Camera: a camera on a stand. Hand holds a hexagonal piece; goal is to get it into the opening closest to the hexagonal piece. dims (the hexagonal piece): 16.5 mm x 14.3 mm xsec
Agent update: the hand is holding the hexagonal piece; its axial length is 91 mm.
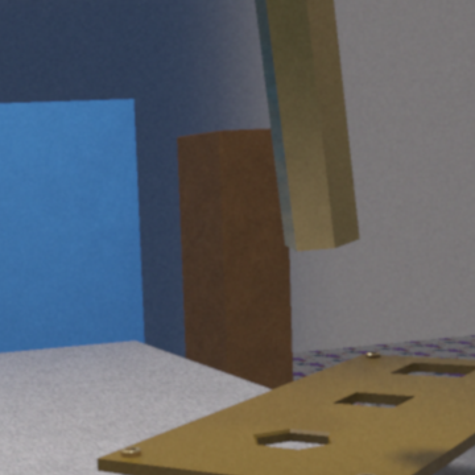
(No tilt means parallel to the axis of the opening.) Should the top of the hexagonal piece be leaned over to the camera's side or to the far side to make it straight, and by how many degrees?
To the far side, 9 degrees.

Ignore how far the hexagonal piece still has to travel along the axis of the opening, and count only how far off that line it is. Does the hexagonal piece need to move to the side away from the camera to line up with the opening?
Yes

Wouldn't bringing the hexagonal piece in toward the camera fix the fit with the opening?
No

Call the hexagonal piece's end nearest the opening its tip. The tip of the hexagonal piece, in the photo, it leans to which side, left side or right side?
right

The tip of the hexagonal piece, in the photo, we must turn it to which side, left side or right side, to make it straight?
left

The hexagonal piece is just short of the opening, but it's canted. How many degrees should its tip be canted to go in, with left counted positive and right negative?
+5°

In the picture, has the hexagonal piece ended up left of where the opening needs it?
No

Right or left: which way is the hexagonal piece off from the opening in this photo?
It's off to the right.

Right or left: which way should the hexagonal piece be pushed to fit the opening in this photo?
It should be pushed to the left.
